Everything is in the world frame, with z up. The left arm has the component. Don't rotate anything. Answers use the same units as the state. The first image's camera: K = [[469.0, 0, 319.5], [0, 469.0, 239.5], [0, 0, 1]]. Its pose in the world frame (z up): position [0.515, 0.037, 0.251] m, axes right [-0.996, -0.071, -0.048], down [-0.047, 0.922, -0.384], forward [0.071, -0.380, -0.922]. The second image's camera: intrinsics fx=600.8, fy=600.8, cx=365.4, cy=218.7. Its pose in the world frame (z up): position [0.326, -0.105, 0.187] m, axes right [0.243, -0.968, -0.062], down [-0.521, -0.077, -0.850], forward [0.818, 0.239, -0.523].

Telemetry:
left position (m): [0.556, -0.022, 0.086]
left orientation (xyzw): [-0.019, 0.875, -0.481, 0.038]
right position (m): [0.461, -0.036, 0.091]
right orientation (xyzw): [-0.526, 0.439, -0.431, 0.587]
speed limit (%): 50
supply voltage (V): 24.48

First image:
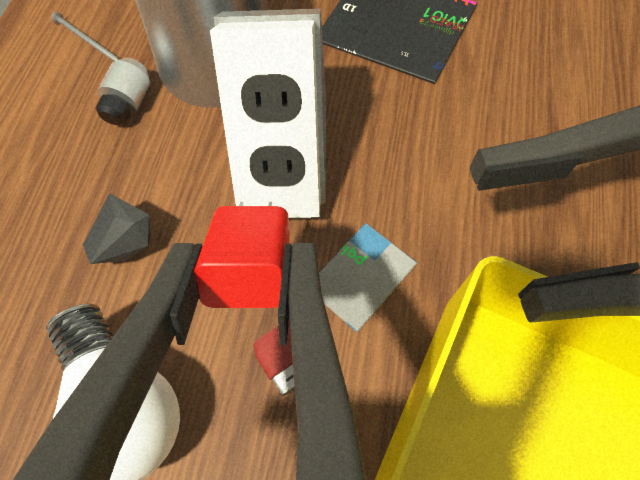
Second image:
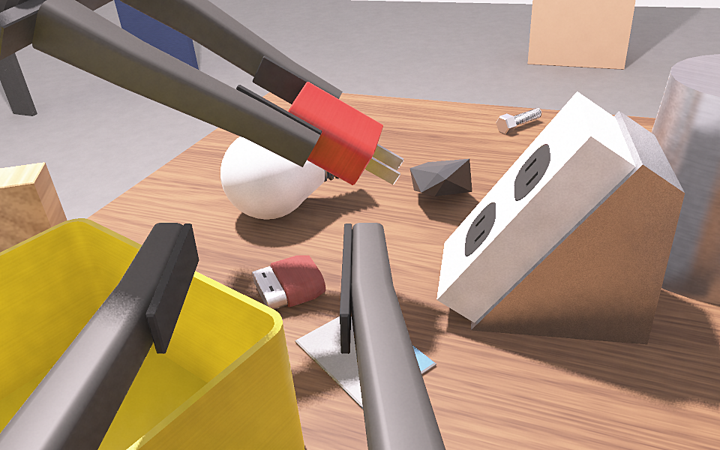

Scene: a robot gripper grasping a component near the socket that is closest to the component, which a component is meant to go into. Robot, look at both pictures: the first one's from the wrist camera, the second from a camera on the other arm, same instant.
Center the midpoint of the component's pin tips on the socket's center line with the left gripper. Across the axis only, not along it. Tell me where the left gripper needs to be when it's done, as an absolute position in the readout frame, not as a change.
[0.552, -0.022, 0.086]
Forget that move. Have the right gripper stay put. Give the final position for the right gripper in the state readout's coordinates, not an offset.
[0.461, -0.036, 0.091]
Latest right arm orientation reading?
[-0.526, 0.439, -0.431, 0.587]
